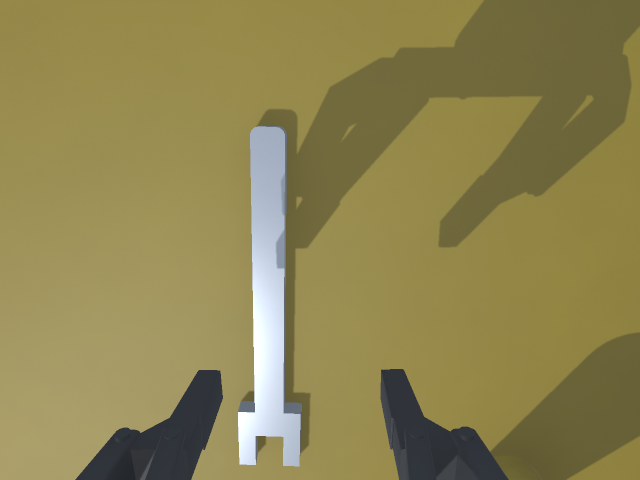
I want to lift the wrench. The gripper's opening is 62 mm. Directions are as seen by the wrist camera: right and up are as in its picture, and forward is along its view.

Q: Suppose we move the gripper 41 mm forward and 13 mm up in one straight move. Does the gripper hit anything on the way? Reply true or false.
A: false

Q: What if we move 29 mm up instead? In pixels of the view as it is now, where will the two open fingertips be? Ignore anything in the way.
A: [221, 309] and [380, 307]

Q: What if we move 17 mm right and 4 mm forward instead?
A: [265, 380] and [421, 379]
